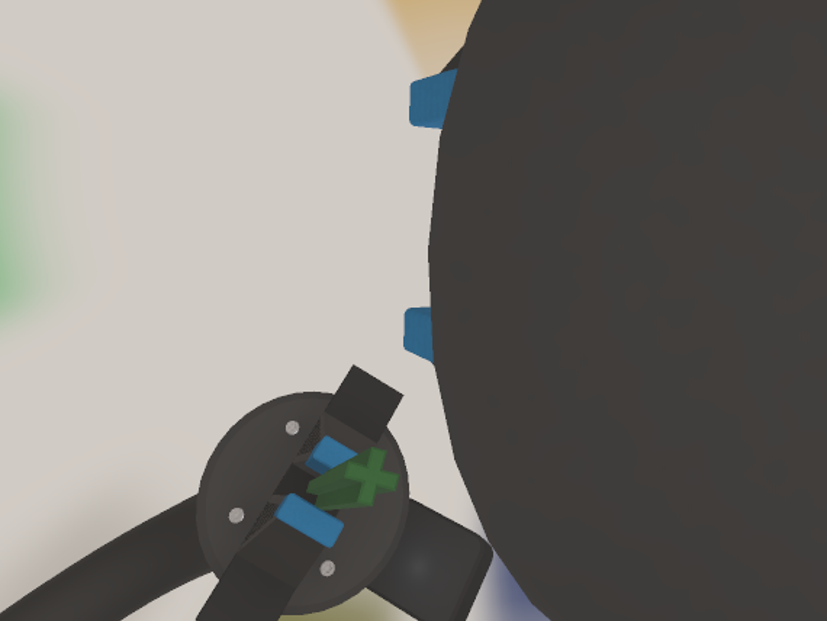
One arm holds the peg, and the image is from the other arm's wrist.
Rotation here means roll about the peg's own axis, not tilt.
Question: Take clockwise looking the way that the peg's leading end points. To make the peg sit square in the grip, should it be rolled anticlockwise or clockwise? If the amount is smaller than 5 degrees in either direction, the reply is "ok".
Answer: Anticlockwise
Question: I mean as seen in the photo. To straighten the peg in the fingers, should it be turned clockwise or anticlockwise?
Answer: Clockwise
